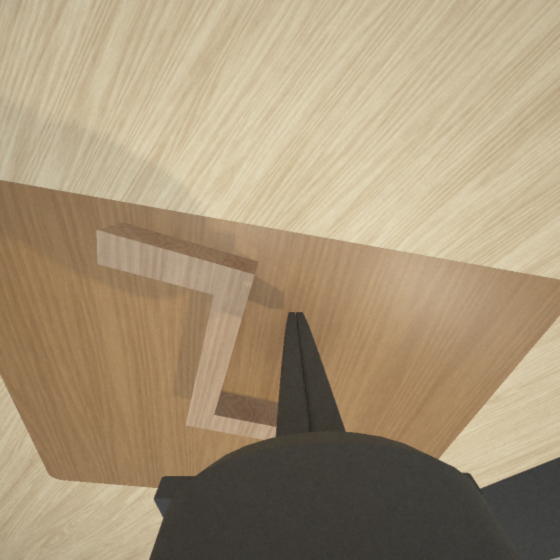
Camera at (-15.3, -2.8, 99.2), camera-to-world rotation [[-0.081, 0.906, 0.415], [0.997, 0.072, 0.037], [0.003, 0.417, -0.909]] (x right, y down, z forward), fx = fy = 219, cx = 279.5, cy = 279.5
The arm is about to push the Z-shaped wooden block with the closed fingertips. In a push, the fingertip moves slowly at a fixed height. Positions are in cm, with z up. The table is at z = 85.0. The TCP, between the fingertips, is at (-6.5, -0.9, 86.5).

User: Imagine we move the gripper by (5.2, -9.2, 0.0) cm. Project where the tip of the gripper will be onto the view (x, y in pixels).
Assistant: (171, 367)

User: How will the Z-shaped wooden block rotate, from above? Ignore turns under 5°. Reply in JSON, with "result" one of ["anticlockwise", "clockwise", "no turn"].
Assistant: {"result": "anticlockwise"}

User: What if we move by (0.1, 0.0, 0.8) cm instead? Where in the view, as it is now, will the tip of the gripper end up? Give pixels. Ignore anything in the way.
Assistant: (296, 328)
